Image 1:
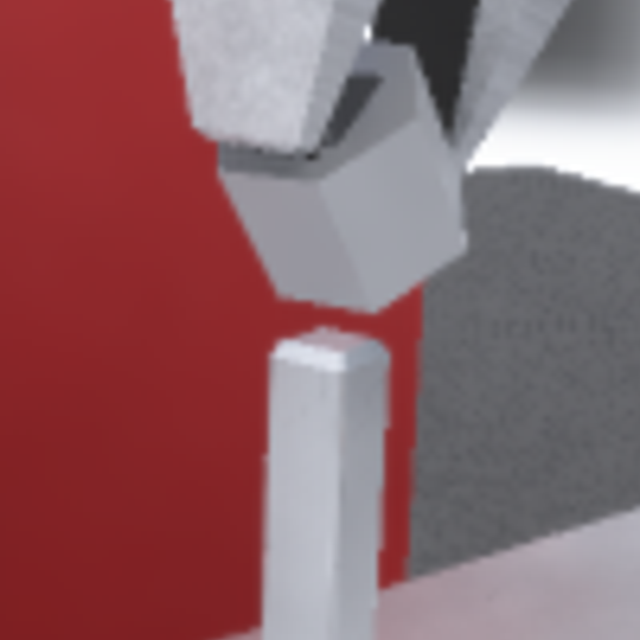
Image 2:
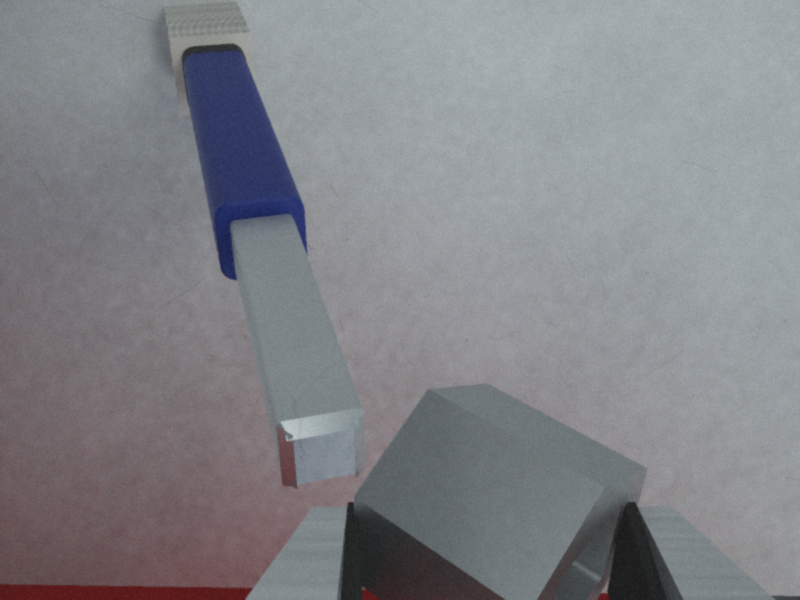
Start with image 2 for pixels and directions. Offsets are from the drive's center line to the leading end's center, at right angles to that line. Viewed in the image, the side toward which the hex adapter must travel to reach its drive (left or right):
Left
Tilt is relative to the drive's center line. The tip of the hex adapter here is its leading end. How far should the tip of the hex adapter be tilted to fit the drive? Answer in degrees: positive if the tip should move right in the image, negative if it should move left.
+33.2°
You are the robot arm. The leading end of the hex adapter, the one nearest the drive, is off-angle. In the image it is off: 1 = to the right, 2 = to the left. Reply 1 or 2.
2
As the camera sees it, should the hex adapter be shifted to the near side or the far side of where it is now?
the far side
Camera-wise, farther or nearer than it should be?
Nearer
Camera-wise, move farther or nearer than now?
Farther
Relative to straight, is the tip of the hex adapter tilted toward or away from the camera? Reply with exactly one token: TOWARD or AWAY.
TOWARD
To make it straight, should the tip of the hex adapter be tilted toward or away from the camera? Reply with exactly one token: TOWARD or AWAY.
AWAY
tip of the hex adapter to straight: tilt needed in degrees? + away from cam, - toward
+11.7°
